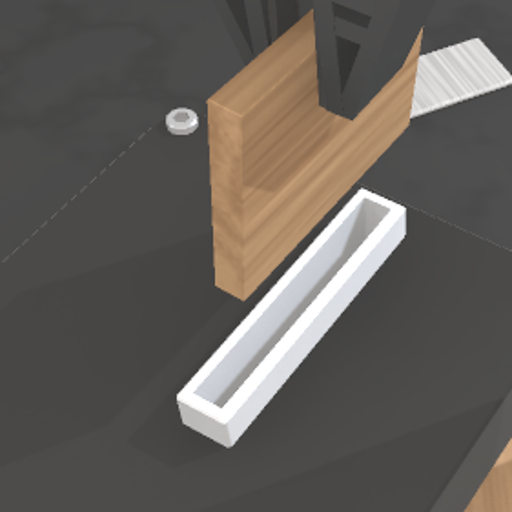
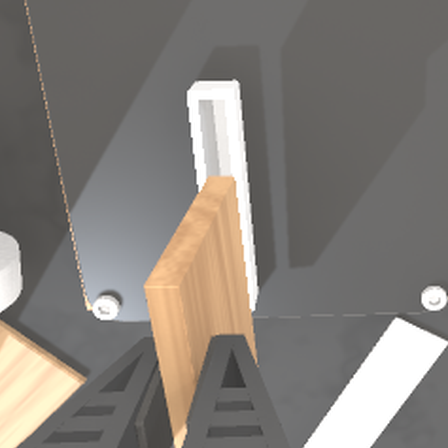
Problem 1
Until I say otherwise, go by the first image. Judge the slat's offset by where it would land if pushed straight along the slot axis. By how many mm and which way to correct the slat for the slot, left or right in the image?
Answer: 4.9 mm left
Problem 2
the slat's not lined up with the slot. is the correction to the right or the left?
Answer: to the left
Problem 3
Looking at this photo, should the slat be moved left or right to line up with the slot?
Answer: It should be moved left.
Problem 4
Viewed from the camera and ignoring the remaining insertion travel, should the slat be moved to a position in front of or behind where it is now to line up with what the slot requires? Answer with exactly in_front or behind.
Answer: in_front
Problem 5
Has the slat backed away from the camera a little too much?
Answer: Yes
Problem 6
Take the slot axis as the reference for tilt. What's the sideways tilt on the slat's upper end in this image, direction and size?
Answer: Right, 5°
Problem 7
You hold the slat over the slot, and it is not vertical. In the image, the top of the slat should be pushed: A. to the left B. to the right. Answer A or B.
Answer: A
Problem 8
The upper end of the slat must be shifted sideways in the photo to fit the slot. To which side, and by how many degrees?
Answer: Left, 5°
